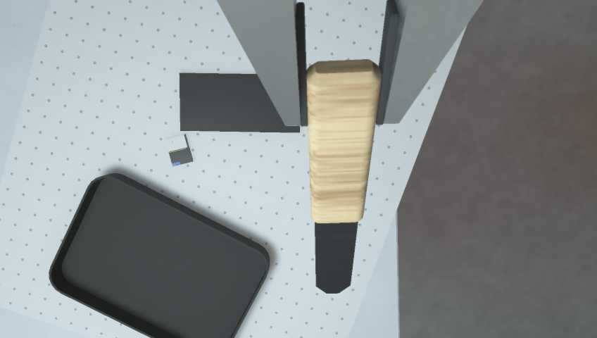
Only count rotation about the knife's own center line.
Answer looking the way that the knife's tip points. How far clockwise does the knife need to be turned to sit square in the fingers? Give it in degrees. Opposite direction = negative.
1
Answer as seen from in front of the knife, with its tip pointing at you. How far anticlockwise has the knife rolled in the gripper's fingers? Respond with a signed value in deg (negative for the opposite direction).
-1
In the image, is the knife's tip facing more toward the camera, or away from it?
Away
